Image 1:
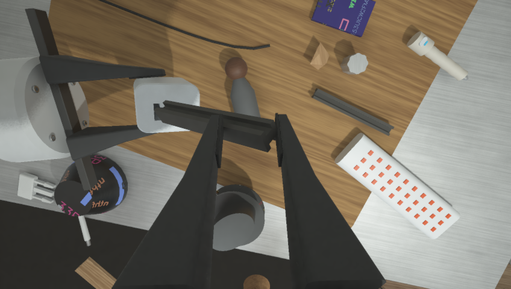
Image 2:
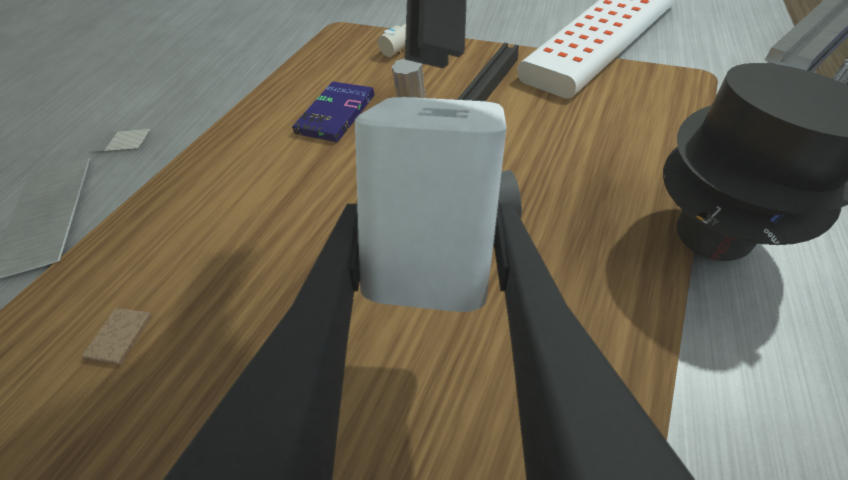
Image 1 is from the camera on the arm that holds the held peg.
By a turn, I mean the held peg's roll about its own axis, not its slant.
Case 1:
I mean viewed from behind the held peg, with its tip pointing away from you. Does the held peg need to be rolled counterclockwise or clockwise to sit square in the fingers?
clockwise

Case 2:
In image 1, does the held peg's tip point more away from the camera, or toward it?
away

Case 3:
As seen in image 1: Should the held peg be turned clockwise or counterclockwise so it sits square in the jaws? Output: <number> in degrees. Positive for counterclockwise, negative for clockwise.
-29

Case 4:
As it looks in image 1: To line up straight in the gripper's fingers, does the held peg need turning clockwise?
yes

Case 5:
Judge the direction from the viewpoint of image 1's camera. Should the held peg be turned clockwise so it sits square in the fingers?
yes
